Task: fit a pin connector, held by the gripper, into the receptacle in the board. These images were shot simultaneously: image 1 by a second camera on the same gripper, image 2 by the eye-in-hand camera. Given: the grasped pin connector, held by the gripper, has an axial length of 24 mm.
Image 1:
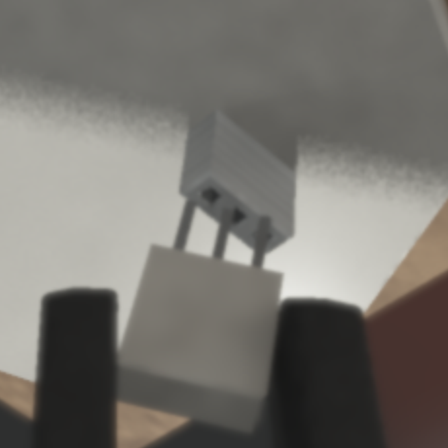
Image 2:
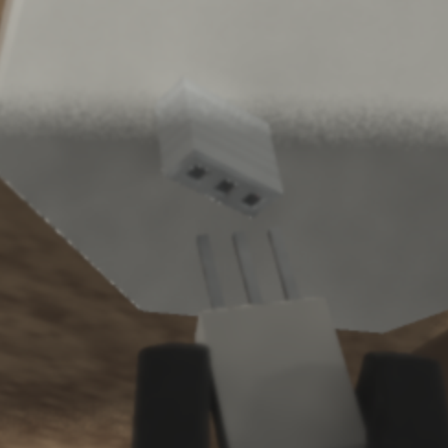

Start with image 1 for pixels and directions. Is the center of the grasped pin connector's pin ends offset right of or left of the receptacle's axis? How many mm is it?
Left, 0.9 mm
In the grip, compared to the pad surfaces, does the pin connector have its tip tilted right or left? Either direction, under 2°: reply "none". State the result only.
Right
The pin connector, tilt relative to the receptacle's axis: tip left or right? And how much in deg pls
Right, 4°
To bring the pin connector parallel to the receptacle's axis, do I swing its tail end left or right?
Right
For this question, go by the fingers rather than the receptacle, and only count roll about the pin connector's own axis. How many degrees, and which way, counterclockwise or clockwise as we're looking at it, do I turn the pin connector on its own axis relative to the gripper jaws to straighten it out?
3 degrees counterclockwise
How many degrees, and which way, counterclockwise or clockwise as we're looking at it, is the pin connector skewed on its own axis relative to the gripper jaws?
3 degrees clockwise
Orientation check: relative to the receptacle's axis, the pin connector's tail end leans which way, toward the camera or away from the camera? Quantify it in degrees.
Toward, 4°
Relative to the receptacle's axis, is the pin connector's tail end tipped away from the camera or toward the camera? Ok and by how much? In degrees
Toward, 4°
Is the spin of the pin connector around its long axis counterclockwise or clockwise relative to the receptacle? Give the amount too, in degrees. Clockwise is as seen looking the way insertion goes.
Counterclockwise, 36°
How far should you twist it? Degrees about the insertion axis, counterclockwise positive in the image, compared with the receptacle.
-36
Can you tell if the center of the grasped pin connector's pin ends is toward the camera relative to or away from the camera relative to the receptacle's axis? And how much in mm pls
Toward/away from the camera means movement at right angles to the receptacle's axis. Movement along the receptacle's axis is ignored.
Toward, 3.2 mm
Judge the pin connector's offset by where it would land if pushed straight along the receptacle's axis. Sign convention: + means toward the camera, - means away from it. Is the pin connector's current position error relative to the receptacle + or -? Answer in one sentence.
The error is +.
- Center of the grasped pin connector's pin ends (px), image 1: [227, 212]
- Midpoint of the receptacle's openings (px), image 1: [236, 217]
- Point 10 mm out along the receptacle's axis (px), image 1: [230, 291]
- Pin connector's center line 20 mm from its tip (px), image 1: [193, 364]
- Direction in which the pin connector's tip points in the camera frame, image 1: [0.23, -0.56, 0.80]
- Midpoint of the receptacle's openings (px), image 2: [225, 188]
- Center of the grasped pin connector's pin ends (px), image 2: [238, 234]
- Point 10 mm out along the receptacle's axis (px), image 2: [239, 272]
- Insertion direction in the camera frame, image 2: [-0.11, -0.77, 0.63]
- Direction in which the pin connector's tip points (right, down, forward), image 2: [-0.18, -0.80, 0.57]
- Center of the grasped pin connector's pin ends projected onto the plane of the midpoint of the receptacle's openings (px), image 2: [233, 209]
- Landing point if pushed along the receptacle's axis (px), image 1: [229, 191]
